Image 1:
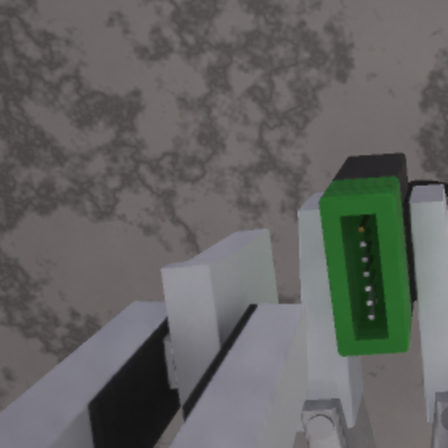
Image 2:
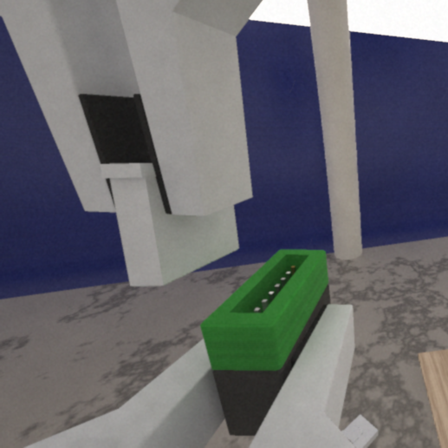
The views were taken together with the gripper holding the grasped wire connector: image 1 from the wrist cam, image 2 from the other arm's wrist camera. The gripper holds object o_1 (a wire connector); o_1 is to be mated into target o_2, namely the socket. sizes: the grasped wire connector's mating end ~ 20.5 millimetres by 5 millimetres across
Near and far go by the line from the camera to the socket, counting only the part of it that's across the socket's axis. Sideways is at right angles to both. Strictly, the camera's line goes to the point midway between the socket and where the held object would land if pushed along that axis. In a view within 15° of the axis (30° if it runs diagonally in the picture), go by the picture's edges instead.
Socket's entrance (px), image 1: (365, 279)
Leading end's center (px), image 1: (261, 297)
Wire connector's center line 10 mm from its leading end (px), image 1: (232, 327)
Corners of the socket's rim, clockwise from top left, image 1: (339, 216), (375, 213), (389, 338), (354, 340)
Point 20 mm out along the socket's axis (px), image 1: (339, 363)
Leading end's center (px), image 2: (194, 264)
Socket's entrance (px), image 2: (276, 278)
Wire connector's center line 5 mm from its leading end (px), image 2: (191, 239)
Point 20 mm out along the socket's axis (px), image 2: (259, 176)
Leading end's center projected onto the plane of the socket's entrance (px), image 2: (198, 278)
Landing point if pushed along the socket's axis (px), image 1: (268, 287)

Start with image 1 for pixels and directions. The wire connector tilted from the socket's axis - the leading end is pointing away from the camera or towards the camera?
Away

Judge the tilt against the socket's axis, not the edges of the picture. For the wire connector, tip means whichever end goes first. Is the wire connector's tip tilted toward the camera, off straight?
No.

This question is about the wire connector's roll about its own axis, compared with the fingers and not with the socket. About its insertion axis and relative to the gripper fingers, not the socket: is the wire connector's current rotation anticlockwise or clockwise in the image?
anticlockwise

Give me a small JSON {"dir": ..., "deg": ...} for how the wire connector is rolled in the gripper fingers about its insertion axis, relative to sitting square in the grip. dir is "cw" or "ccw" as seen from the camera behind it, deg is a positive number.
{"dir": "ccw", "deg": 7}

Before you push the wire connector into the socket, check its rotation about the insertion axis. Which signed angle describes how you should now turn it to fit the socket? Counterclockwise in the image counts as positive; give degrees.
-2°

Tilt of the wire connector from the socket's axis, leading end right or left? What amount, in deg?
6 degrees right

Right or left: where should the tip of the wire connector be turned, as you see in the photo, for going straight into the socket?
left

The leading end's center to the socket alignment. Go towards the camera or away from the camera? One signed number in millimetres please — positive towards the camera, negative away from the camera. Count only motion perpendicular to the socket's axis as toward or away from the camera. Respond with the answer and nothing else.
7.7

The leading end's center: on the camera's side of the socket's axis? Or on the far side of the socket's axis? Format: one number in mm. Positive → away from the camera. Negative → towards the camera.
7.7

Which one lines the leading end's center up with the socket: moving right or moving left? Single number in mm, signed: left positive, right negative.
-12.8

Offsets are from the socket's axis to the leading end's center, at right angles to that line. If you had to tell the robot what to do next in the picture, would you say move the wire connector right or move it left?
I'd say move it right.

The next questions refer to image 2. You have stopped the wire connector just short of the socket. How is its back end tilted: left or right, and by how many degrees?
Right, 4°

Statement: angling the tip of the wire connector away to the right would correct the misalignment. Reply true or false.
true
